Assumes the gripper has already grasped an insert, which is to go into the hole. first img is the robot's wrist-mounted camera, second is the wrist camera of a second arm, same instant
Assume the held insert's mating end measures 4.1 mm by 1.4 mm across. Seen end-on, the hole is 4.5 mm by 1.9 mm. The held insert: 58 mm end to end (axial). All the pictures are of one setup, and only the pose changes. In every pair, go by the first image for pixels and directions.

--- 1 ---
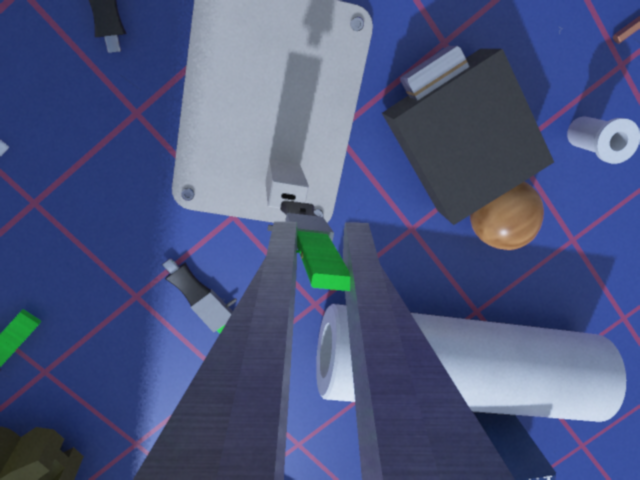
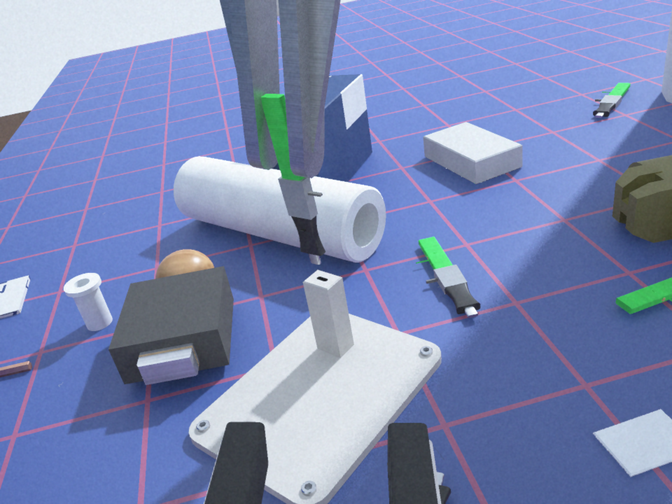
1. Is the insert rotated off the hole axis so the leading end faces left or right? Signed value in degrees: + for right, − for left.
-2.6

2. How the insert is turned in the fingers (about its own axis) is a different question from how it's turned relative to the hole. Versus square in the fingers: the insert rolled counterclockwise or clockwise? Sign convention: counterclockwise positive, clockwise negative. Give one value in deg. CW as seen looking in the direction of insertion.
-8.2

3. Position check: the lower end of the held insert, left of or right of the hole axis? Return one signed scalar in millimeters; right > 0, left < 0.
1.4

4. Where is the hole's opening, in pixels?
x=288, y=196

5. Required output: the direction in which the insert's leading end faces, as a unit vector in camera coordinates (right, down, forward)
[-0.16, -0.30, 0.94]

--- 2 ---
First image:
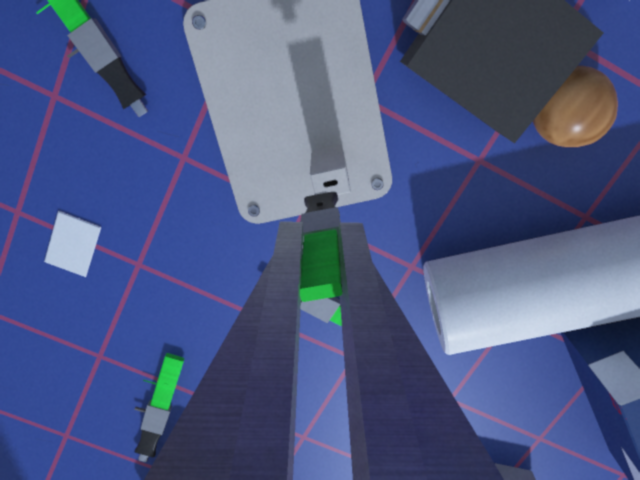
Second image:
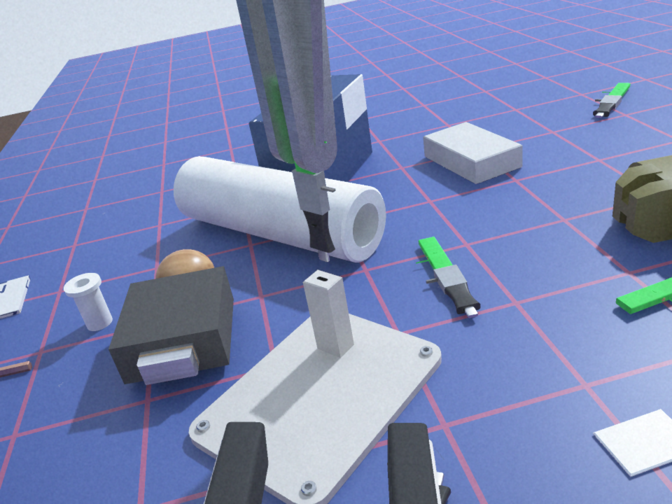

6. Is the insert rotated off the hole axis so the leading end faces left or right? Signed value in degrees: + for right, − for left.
0.0

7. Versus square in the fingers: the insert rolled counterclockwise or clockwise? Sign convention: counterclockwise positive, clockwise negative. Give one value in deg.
12.1

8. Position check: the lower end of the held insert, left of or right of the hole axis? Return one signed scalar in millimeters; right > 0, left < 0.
-2.8

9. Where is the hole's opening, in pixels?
x=330, y=183

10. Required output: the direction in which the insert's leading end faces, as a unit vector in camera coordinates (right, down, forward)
[0.00, -0.38, 0.93]

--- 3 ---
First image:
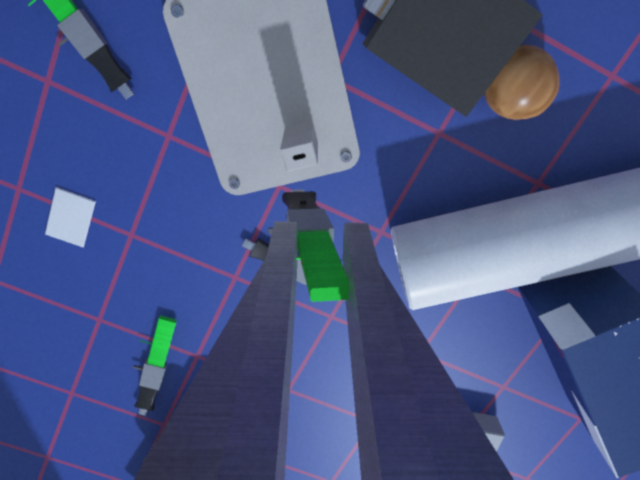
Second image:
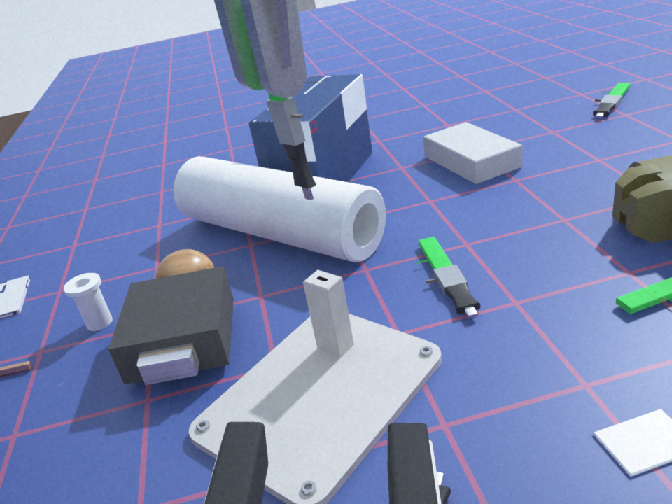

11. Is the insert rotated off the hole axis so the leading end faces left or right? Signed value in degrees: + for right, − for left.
-7.6

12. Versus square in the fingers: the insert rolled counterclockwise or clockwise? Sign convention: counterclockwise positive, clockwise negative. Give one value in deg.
0.1

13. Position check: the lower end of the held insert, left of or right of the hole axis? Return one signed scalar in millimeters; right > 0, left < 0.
0.5

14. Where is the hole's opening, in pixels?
x=299, y=156

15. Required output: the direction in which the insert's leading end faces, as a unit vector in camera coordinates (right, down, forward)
[-0.15, -0.39, 0.91]

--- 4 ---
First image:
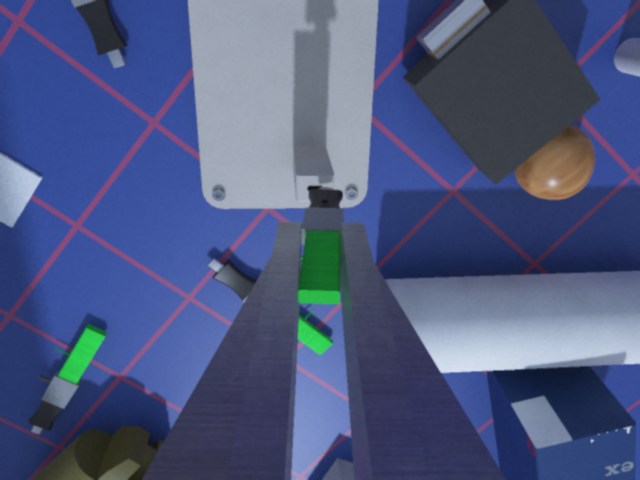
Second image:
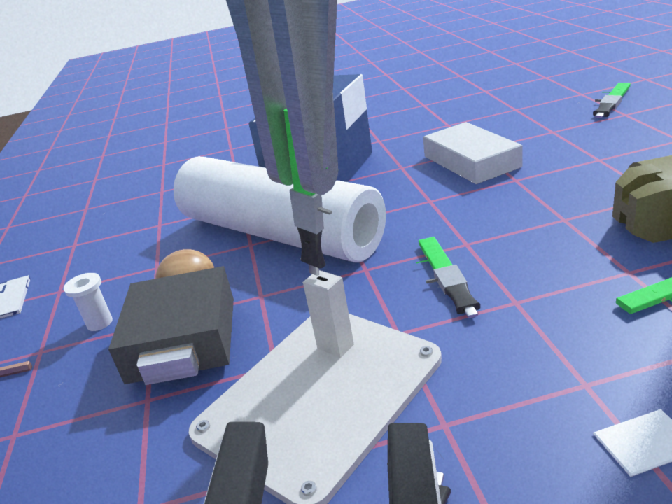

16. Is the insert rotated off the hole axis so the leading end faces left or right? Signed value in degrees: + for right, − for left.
5.8

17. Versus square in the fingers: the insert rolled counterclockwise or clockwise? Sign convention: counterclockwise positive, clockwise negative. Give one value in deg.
0.0

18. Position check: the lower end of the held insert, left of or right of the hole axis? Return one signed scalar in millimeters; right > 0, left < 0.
2.9

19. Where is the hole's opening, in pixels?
x=315, y=188

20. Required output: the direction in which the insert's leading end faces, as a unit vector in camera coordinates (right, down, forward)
[0.03, -0.41, 0.91]

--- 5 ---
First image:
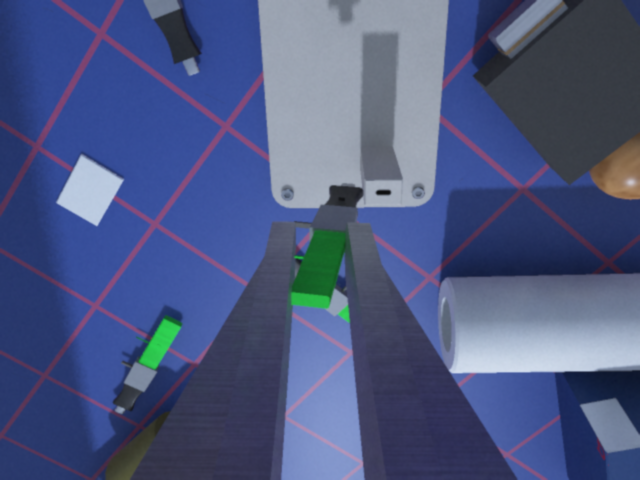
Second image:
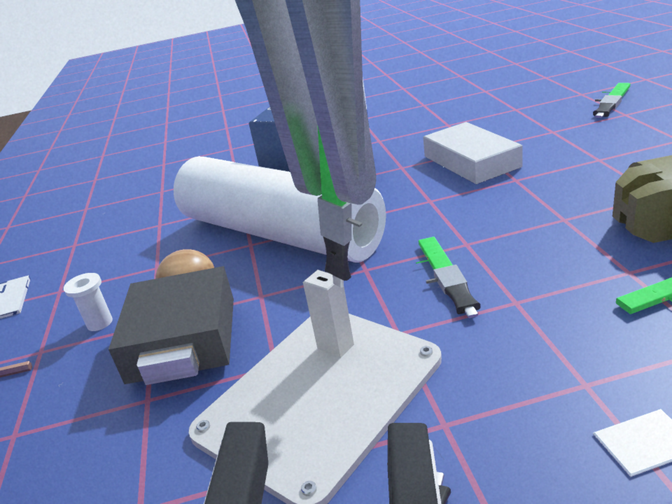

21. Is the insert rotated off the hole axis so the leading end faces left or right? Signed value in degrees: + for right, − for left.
8.2

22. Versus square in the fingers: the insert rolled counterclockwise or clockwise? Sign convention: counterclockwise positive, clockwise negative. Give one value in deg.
0.0

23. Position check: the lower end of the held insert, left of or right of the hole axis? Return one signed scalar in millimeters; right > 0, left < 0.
-9.5

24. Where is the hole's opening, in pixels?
x=383, y=192

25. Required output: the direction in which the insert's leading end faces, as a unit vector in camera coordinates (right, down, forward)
[0.17, -0.44, 0.88]
